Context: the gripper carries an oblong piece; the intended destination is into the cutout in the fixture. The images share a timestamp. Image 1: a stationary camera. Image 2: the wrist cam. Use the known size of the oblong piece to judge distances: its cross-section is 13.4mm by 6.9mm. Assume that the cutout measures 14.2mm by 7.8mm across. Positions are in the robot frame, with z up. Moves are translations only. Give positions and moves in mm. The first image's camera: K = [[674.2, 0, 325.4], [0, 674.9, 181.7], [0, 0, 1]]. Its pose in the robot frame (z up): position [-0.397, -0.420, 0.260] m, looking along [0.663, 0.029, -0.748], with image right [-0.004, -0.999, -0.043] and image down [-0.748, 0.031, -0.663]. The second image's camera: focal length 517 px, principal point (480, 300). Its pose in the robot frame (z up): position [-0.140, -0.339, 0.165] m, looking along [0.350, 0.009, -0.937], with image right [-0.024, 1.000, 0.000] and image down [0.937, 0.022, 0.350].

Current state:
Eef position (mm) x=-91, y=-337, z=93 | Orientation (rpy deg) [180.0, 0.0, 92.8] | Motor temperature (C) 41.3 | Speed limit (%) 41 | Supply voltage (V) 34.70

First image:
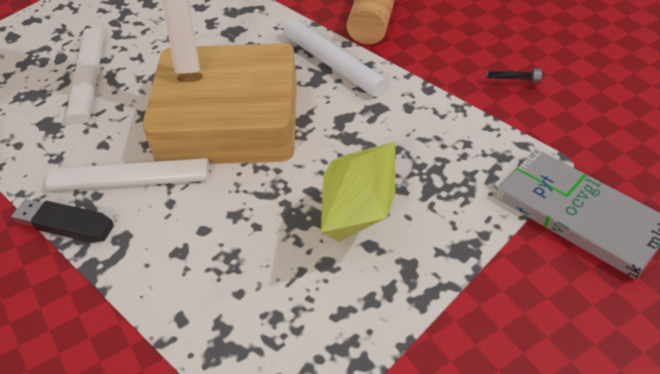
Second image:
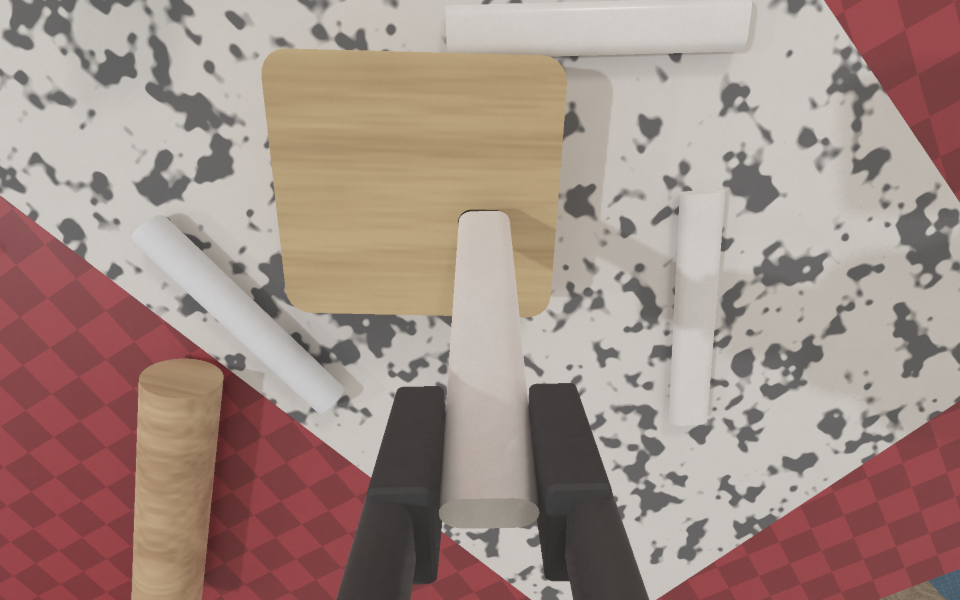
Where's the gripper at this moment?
x=-91, y=-337, z=93
